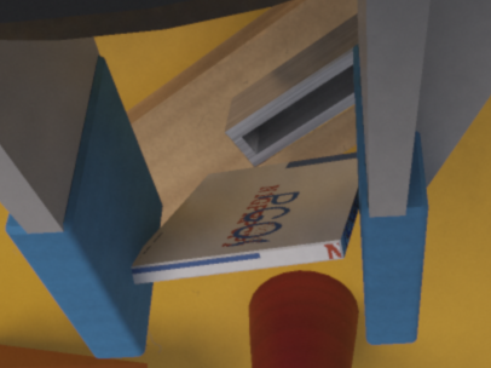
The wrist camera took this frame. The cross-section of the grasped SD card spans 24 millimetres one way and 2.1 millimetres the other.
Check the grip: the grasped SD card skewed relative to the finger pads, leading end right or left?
Right
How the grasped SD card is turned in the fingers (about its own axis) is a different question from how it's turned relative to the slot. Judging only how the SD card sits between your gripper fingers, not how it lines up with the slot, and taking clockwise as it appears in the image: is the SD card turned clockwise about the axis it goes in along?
No
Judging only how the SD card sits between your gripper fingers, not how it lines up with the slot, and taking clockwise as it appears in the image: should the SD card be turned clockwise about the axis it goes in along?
Yes
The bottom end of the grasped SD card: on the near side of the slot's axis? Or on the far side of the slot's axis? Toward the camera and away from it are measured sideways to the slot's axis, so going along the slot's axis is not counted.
Near side
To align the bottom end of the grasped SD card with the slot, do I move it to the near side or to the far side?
Far side
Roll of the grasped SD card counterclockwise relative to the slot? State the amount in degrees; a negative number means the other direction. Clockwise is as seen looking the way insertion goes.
-22.0
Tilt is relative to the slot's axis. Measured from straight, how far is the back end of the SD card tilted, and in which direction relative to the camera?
11.5°, toward the camera
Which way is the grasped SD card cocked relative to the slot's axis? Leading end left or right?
Right
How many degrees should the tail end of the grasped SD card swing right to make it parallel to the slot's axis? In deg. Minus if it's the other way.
9.3
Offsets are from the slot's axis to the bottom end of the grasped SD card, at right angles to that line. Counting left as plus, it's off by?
2.4 mm
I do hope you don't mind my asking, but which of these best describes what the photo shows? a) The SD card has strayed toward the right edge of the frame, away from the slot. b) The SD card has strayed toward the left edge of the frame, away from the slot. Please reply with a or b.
b
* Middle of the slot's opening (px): (308, 107)
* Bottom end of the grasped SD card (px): (289, 168)
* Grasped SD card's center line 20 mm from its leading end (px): (257, 221)
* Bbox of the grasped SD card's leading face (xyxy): [209, 149, 372, 187]
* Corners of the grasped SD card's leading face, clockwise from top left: (209, 173), (370, 149), (372, 164), (213, 187)
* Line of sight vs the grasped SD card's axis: 21.4°
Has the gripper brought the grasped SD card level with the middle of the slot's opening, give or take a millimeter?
No
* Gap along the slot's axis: 24.7 mm
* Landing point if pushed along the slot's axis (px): (295, 92)
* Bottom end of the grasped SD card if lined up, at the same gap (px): (305, 184)
